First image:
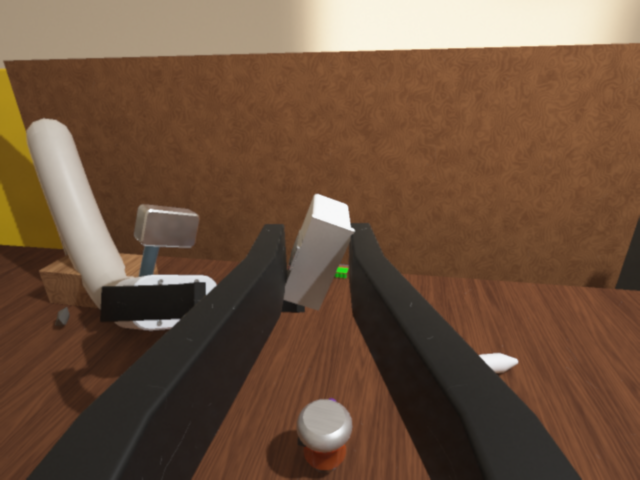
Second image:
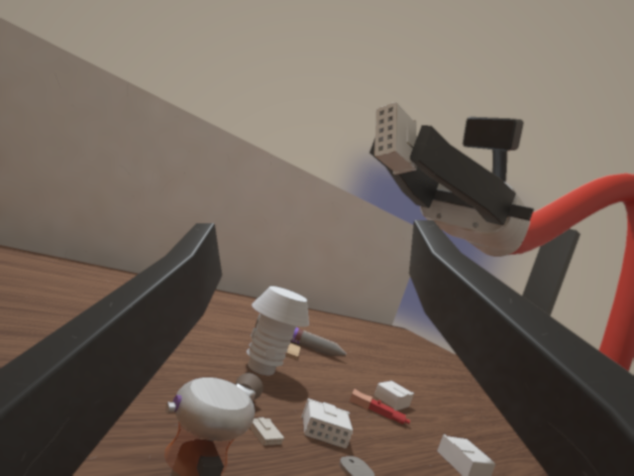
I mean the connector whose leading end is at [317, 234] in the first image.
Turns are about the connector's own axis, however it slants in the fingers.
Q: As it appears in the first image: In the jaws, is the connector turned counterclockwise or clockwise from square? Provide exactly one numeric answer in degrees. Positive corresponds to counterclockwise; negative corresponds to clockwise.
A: -22
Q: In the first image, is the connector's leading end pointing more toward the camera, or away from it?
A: away
